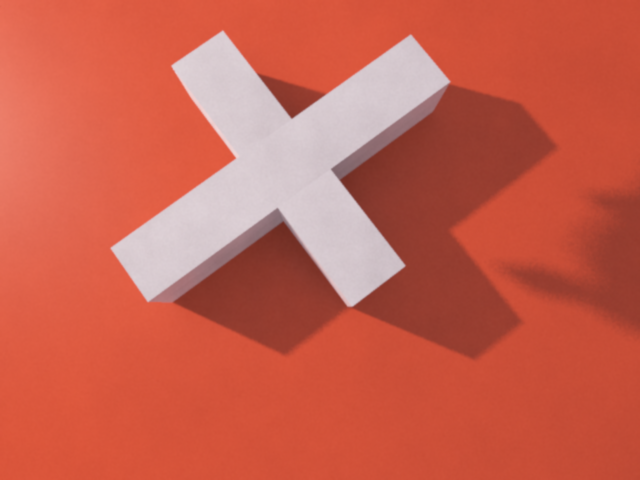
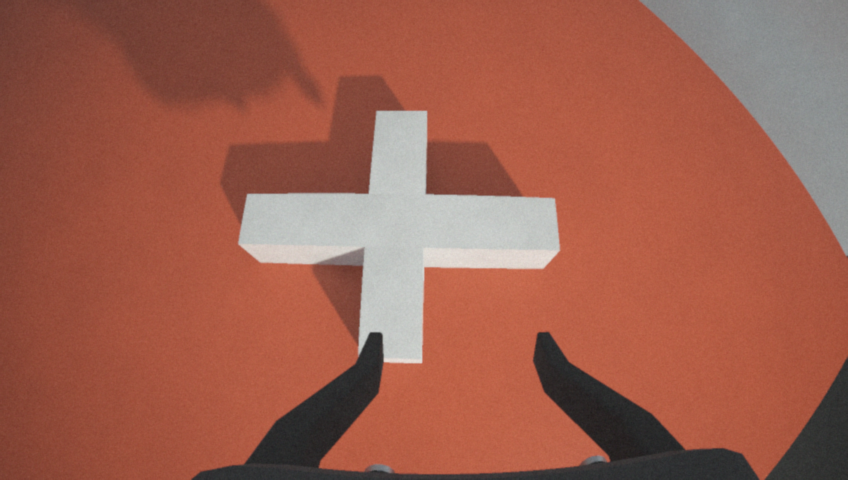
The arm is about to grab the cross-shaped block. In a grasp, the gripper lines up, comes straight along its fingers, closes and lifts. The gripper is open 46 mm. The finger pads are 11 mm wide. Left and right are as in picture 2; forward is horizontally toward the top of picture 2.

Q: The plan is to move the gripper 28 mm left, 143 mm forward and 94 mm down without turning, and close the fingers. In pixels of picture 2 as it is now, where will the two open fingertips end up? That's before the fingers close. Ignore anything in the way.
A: (361, 129) and (434, 129)

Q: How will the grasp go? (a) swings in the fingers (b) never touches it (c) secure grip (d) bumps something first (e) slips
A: c

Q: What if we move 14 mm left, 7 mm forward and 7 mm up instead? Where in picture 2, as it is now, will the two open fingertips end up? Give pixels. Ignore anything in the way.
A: (332, 321) and (491, 323)

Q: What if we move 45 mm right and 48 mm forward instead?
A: (521, 201) and (640, 204)

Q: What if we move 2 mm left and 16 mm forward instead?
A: (376, 296) and (524, 296)

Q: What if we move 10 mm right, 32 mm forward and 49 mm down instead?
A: (419, 283) and (525, 283)
